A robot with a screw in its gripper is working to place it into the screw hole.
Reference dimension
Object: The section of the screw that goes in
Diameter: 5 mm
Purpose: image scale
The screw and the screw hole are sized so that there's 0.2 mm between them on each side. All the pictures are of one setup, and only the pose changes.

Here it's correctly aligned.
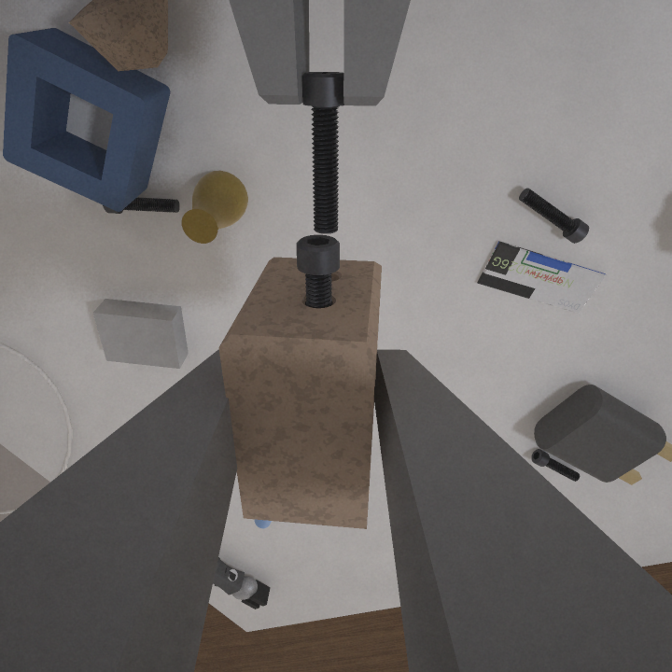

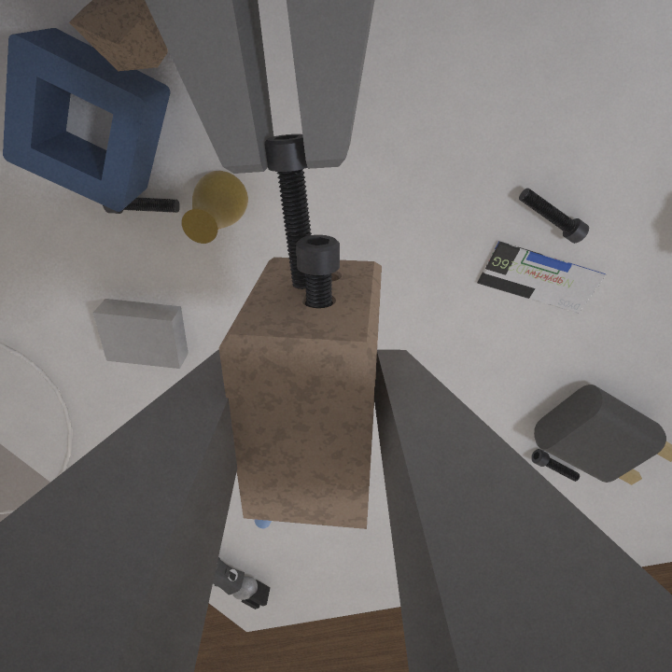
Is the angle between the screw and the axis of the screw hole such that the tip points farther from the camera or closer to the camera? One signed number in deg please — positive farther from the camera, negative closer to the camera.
-1
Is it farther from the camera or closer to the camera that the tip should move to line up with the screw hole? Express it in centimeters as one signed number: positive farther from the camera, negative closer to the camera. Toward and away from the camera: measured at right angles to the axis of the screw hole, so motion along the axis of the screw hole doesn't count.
0.49
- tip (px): (304, 284)
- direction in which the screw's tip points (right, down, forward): [0.08, 0.85, 0.51]

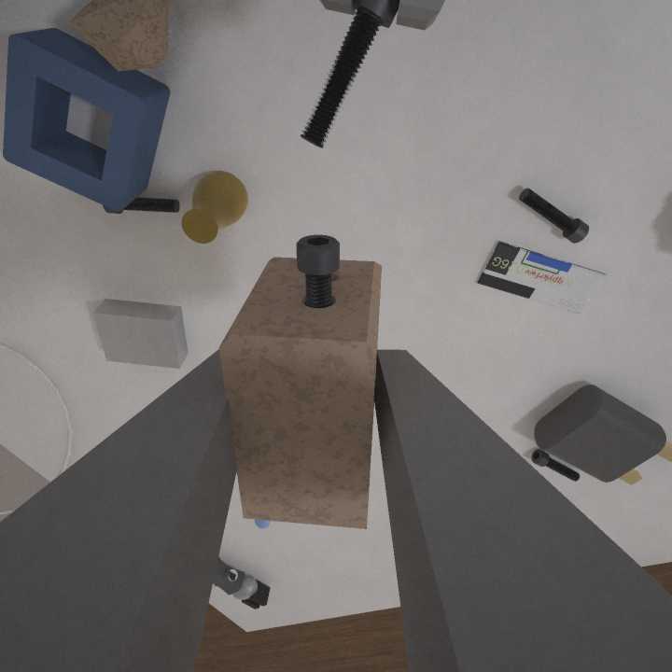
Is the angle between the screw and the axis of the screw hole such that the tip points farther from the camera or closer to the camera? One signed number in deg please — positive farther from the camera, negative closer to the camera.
-5
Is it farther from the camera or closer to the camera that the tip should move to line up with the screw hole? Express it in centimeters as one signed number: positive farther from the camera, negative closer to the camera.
-0.34
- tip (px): (311, 142)
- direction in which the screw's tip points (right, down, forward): [-0.46, 0.80, 0.38]

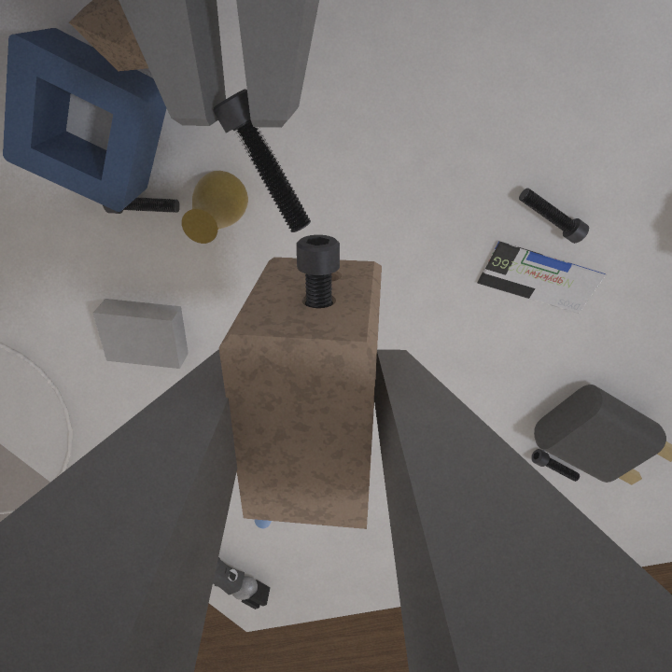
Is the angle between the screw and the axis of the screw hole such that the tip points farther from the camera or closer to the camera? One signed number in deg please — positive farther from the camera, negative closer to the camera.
-3
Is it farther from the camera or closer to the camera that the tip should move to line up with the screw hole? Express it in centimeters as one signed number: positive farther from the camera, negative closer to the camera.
-0.69
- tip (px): (301, 226)
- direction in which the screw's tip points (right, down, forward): [0.45, 0.77, 0.44]

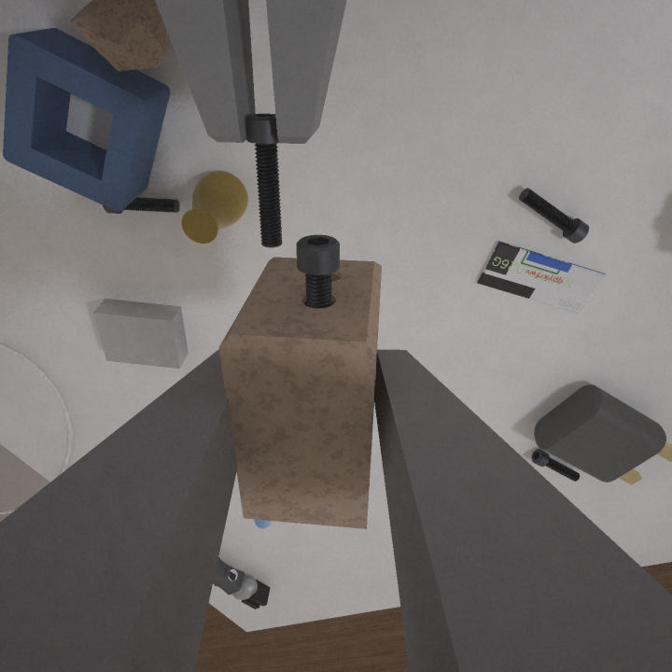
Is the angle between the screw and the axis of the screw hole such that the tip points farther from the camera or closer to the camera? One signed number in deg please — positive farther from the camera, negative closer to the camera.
0
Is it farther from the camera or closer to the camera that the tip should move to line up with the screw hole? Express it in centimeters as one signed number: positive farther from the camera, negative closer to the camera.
-1.59
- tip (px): (271, 244)
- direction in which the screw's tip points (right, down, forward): [-0.01, 0.85, 0.52]

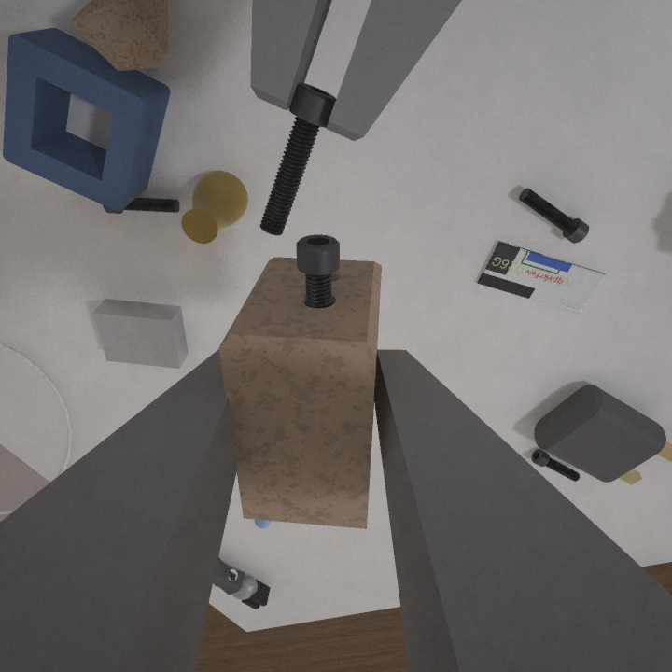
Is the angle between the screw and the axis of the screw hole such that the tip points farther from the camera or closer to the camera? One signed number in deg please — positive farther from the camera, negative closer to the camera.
3
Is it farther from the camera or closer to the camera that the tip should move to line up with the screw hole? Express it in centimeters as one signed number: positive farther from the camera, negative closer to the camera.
-0.37
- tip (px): (271, 229)
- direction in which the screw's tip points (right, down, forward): [-0.37, 0.78, 0.50]

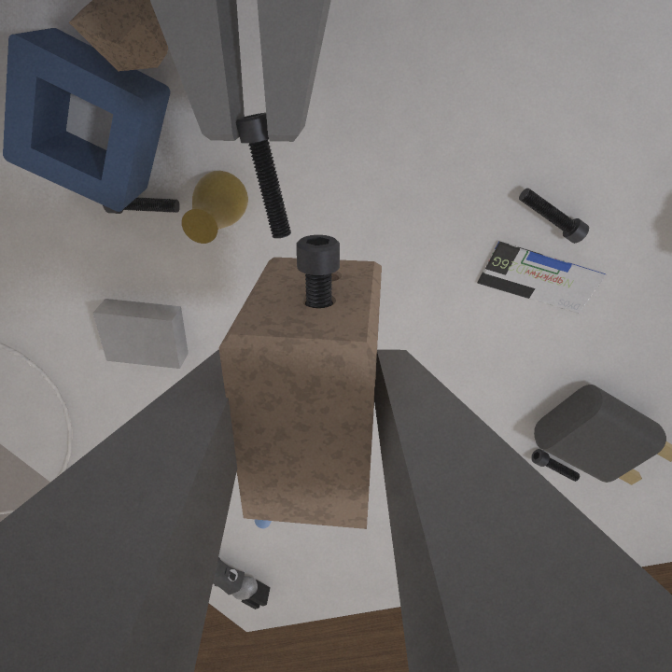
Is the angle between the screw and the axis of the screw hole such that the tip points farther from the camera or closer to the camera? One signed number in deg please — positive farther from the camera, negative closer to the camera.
-2
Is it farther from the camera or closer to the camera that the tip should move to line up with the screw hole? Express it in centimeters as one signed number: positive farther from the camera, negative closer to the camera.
-2.37
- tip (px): (281, 235)
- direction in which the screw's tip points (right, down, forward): [0.18, 0.84, 0.50]

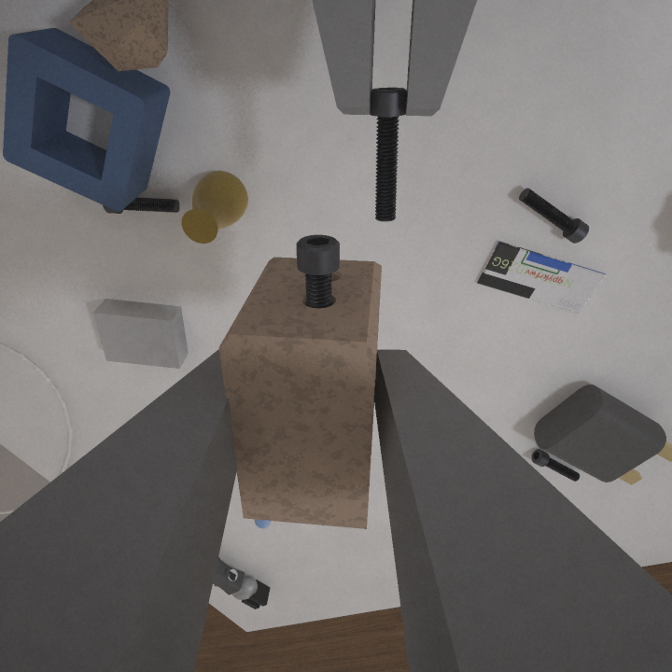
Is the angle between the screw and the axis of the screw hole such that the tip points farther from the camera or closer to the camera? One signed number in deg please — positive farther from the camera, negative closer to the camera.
0
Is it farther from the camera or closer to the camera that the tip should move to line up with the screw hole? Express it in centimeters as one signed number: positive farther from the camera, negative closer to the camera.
-2.03
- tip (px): (385, 218)
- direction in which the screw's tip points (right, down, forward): [0.02, 0.85, 0.52]
